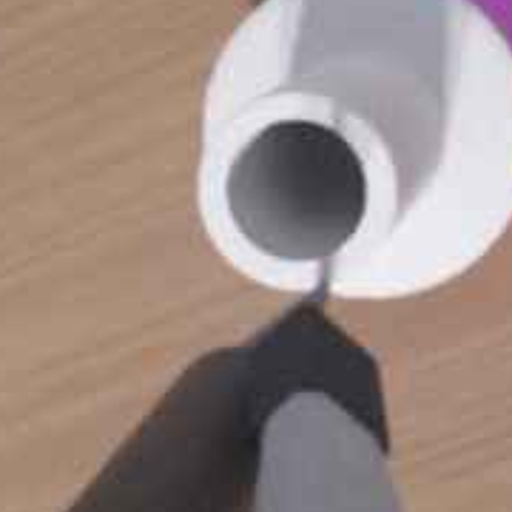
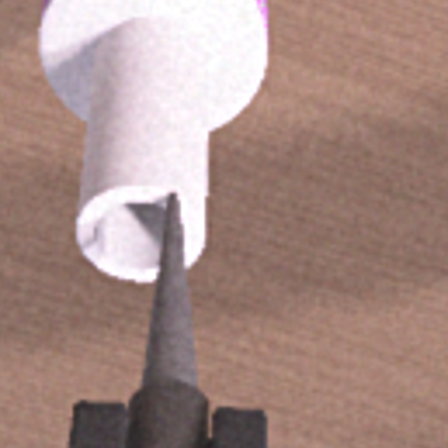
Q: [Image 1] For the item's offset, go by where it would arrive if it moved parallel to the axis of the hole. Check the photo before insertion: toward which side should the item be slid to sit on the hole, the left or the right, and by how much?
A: The left, 2.8 mm
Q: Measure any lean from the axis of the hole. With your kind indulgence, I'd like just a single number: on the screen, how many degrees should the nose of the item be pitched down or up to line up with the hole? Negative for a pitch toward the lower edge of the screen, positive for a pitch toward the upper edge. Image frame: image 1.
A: -2.0°
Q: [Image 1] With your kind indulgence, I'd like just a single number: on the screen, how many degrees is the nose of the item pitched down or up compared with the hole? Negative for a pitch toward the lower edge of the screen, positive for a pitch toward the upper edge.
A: +2.0°
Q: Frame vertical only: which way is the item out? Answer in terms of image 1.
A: Toward the bottom
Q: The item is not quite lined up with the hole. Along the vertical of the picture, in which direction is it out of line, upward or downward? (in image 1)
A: Downward
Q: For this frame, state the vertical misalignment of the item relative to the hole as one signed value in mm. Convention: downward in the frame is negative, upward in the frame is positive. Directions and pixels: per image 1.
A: -9.8 mm
